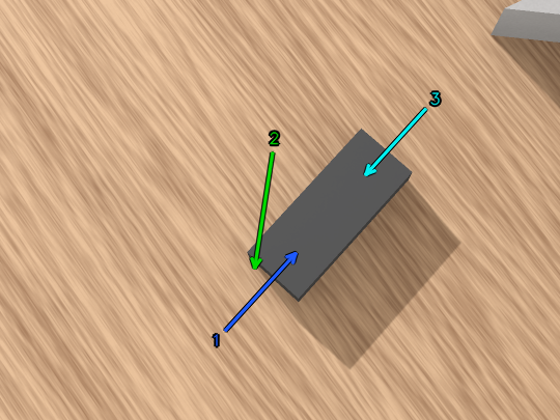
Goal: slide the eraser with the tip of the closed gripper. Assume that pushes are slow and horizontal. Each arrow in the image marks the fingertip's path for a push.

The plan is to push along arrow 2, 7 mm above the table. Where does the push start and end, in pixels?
From (272, 153) to (254, 267)

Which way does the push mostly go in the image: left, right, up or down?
down

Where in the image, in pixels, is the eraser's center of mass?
(329, 215)

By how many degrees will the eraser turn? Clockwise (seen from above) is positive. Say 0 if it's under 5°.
-17
